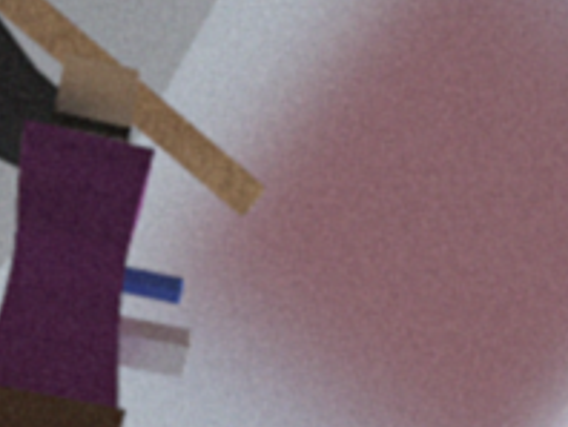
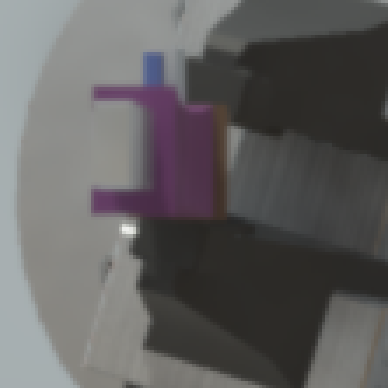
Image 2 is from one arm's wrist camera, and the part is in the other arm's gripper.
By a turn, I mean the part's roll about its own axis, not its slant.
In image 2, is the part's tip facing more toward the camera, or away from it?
Toward
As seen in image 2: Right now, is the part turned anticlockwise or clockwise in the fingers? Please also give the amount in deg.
Anticlockwise, 16°
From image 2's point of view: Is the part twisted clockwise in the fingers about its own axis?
No
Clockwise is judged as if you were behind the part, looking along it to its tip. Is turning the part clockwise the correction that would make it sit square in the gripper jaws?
No
